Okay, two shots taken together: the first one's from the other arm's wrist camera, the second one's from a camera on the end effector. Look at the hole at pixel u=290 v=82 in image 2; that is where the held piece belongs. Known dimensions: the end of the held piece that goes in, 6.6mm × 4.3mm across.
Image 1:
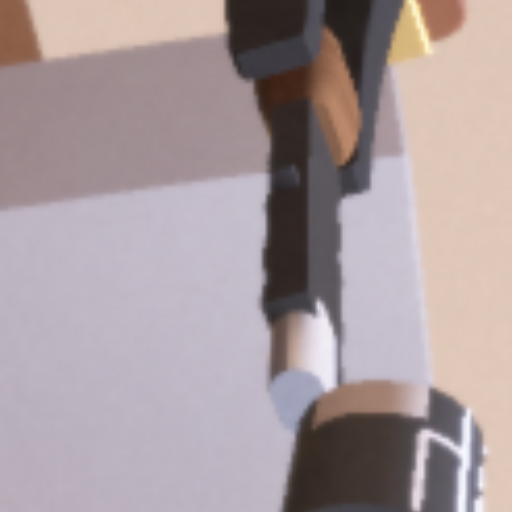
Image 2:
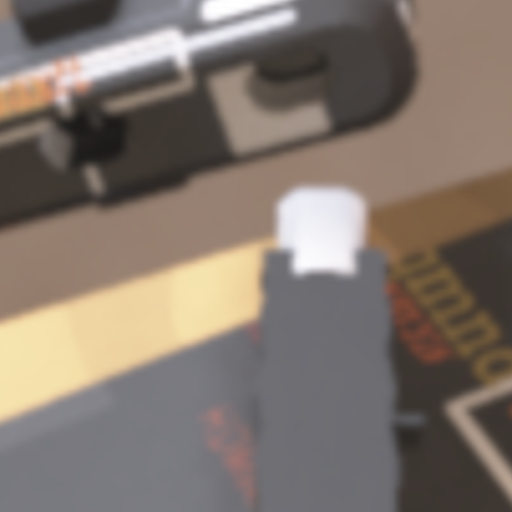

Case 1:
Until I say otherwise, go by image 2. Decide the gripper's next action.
Tilt the held piece's tail end 6° toward the camera, pivoting on its tip. Roll it 18° counterclockwise, as seen from its tail end. Move the held piece 2.7 mm left and 7.3 mm toward the camera. Then slide it straight in.

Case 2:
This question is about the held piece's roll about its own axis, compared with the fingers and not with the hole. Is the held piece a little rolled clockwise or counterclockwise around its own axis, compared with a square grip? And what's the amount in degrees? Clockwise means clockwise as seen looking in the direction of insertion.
0°

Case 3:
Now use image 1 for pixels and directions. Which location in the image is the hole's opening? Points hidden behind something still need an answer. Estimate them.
(395, 477)

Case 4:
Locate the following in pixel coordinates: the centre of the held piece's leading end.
(301, 402)

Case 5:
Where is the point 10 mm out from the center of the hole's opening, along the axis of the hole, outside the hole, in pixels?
(405, 398)

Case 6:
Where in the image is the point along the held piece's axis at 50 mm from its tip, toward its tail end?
(306, 120)

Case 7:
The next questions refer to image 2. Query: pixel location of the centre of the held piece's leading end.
(322, 211)

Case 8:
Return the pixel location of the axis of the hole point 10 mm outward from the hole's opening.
(289, 137)

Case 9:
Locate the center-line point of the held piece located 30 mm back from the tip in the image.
(325, 457)

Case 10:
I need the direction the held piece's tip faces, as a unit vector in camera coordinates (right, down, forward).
[0.02, -0.68, 0.73]

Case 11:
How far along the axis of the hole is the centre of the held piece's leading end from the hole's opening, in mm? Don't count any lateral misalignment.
8.1 mm

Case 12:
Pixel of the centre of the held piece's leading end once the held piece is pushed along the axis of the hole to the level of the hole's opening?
(322, 164)

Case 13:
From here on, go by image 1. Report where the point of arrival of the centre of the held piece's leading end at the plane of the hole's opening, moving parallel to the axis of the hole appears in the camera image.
(288, 467)
